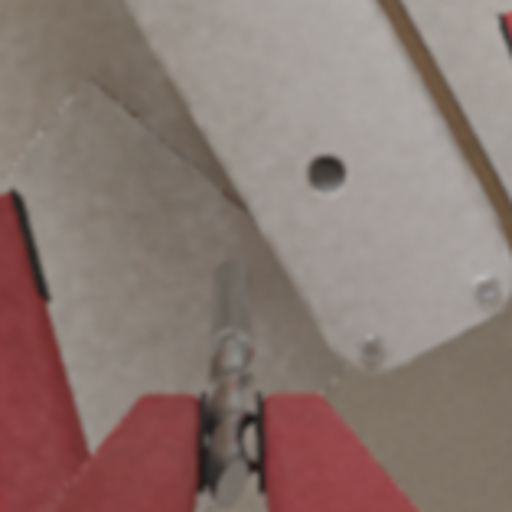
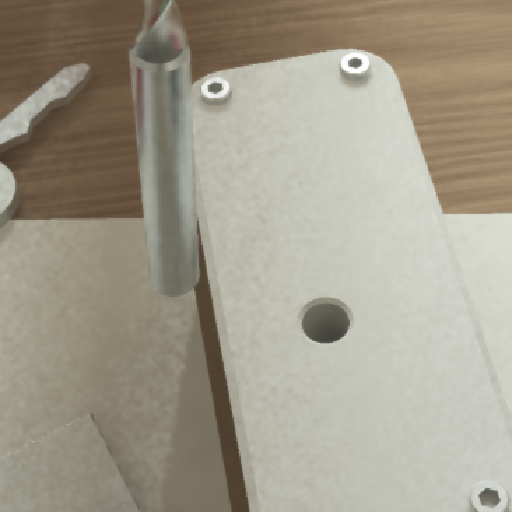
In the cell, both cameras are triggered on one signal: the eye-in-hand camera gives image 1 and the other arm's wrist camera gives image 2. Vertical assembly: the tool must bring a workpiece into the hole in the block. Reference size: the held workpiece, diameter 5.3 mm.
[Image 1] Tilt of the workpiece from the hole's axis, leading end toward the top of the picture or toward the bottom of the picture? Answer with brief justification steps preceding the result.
Leading end at (231,278)
50 mm back along its center line: (231,394)
If it were straight, that would be at (195,413)
The difference has a component of 19.6 px toward the top of the picture
At about 8.66 px/mm, that's 19.6 / 8.66 = 2.3 mm
Its back end leans asin(2.3 / 50) = 3° that way, so its leading end points toward the bottom of the picture
=> down

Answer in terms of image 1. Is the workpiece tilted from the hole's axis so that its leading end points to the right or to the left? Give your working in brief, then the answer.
Leading end at (231,278)
50 mm back along its center line: (231,394)
If it were straight, that would be at (195,413)
The difference has a component of 35.8 px to the right
At about 9.28 px/mm, that's 35.8 / 9.28 = 3.9 mm
Its back end leans asin(3.9 / 50) = 4° that way, so its leading end points to the left
=> left

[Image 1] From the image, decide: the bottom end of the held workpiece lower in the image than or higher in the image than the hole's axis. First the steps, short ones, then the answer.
Leading end at (231,278), hole at (327,175)
Gap along the axis ≈ 17.7 mm
Pushed straight in, it lands at (240,243)
Its miss has a component of 70.0 px toward the bottom of the picture
Scale that way ≈ 6.58 px/mm
Offset = 70.0 / 6.58 = 10.6 mm
=> lower
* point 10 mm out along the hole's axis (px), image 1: (325,191)
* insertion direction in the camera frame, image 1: [0.08, -0.34, 0.94]
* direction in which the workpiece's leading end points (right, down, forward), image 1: [0.00, -0.29, 0.96]
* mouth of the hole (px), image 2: (325,320)
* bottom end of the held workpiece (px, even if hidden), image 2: (174,278)
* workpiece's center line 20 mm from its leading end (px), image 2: (166,155)
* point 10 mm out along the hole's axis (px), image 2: (321,271)
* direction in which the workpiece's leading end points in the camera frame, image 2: [-0.02, 0.67, 0.75]
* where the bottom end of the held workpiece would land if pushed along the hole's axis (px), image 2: (193,366)

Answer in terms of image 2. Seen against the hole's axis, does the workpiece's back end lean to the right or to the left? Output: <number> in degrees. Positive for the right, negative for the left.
+5

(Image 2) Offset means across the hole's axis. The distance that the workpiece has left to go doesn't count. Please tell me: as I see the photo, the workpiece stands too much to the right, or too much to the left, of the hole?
Too much to the left

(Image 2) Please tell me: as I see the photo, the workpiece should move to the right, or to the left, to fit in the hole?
To the right

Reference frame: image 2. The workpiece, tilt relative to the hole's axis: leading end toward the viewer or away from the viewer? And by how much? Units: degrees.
0°
